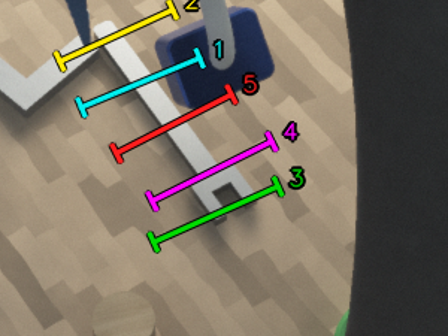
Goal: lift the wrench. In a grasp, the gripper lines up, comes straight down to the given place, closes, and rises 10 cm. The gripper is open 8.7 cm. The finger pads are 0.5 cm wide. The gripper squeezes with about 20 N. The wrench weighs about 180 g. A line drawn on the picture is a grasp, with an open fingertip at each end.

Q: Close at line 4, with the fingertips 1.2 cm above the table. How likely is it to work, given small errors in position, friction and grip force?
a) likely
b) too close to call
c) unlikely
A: c
